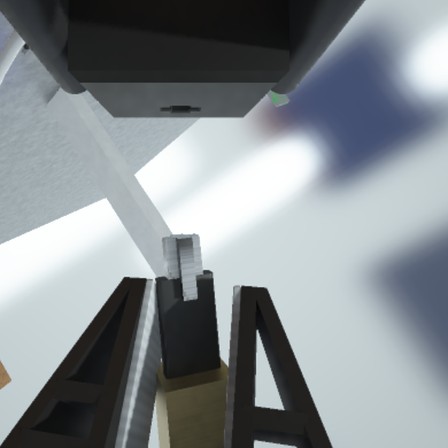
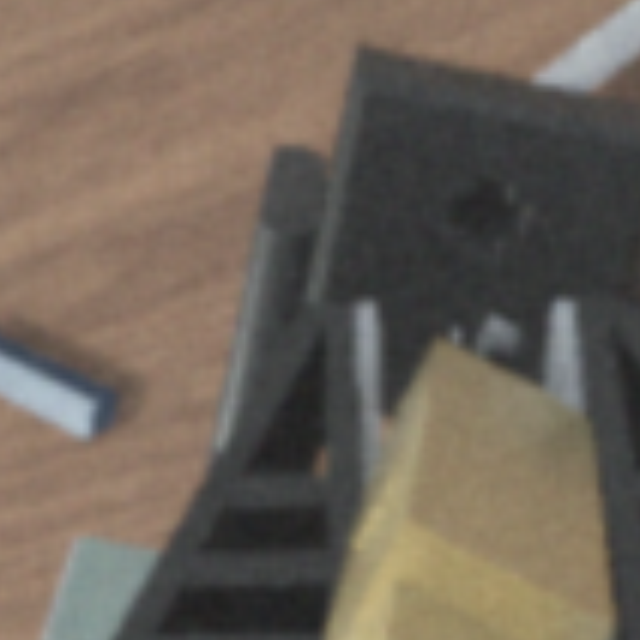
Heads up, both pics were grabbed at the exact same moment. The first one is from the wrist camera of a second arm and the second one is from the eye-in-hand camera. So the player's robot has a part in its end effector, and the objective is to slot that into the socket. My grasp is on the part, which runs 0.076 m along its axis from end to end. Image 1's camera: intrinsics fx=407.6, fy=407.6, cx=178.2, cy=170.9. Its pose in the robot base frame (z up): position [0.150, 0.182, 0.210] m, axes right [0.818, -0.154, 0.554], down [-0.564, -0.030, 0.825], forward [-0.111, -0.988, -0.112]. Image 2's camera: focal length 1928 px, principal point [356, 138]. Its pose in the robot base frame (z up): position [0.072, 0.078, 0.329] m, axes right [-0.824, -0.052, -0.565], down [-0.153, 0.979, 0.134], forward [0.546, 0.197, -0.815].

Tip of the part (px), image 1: [180, 235]
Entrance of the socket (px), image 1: [180, 109]
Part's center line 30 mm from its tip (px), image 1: [197, 433]
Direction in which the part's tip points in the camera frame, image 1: [-0.09, -1.00, 0.01]
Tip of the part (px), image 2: [485, 353]
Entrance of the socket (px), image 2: [484, 218]
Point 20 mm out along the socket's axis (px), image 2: [501, 284]
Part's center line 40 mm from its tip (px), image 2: [469, 559]
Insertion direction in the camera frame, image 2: [0.01, -0.20, 0.98]
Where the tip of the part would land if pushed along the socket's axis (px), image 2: [470, 278]
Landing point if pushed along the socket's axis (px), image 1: [180, 103]

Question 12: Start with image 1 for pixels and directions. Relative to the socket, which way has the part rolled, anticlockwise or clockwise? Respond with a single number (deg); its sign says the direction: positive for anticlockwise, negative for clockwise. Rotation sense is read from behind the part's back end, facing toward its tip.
-15

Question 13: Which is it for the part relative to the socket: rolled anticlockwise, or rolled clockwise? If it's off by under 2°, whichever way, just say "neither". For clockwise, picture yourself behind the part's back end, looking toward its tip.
Clockwise

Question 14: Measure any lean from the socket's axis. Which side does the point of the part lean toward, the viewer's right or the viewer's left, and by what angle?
The viewer's left, 5°

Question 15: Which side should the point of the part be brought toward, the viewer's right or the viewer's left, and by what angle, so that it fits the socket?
The viewer's right, 5°

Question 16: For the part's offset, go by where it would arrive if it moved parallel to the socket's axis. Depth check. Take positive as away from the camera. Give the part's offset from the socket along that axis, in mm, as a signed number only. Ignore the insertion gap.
-5.2

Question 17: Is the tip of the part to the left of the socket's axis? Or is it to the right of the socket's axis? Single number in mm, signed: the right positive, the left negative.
0.0

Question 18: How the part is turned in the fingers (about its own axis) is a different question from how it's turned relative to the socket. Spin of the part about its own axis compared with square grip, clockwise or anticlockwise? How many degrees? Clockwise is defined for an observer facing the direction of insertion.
Clockwise, 27°

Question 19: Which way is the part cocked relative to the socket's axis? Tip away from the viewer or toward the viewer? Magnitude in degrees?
Toward, 1°

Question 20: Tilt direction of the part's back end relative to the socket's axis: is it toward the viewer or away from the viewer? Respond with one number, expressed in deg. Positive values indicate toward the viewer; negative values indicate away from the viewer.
-1
